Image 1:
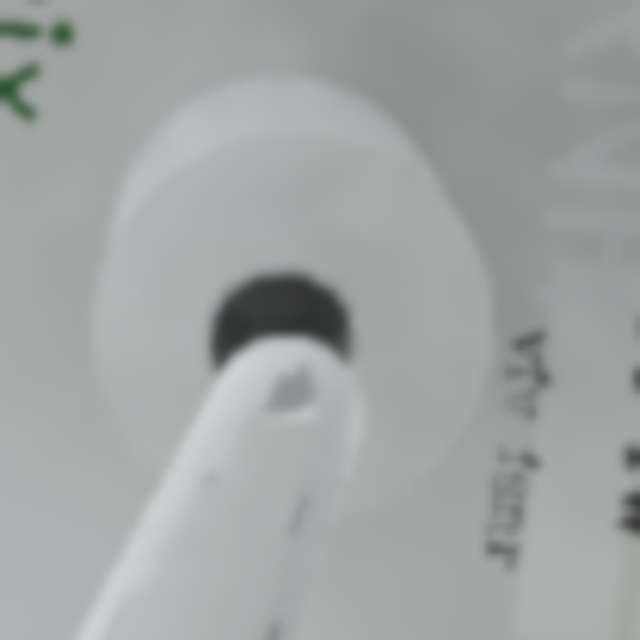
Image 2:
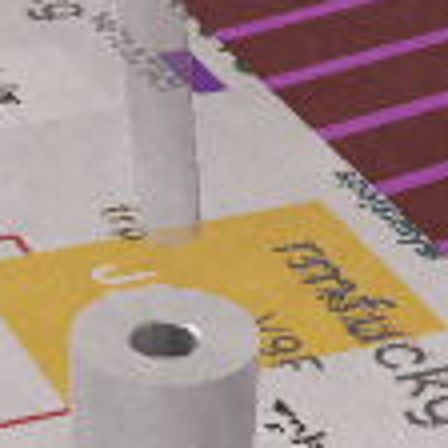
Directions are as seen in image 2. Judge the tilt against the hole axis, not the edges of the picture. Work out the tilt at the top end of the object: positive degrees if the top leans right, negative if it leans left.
-6°

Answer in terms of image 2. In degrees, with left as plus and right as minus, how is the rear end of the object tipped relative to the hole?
+6°

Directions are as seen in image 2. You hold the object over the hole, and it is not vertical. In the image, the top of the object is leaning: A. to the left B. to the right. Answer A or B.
A

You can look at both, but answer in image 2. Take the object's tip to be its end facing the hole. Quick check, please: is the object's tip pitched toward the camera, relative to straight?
No
